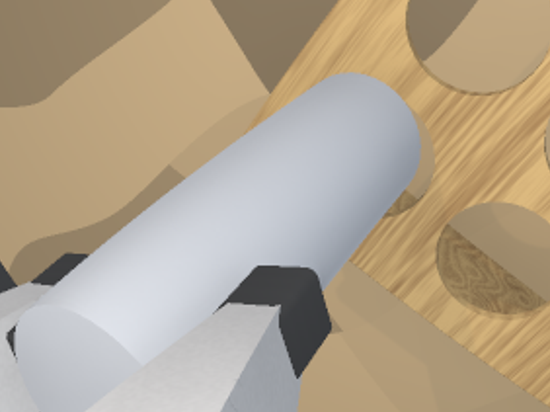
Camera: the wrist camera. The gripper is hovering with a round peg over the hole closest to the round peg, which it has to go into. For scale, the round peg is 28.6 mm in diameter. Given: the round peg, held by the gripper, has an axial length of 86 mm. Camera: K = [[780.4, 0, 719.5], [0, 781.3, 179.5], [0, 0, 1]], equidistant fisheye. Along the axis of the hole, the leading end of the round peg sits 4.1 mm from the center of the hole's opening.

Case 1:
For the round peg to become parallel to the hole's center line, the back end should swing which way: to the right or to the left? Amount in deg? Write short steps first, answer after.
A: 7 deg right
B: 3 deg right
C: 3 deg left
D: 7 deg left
Leading end at x=357, y=139
50 mm back along its center line: x=232, y=259
If it were straight, that would be at x=262, y=257
The difference has a component of 31.3 px to the left
At about 5.45 px/mm, that's 31.3 / 5.45 = 5.7 mm
Its back end leans asin(5.7 / 50) = 7° that way, so its leading end points to the right
=> A

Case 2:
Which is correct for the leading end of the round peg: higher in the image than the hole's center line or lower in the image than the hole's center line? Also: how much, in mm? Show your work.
Leading end at x=357, y=139, hole at x=367, y=154
Gap along the axis ≈ 4.1 mm
Pushed straight in, it lands at x=363, y=132
Its miss has a component of 22.6 px toward the top of the picture
Scale that way ≈ 4.49 px/mm
Offset = 22.6 / 4.49 = 5.0 mm
=> higher, 5.0 mm

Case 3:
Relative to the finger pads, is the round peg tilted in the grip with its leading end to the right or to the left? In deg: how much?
0 deg
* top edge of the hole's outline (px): x=357, y=86
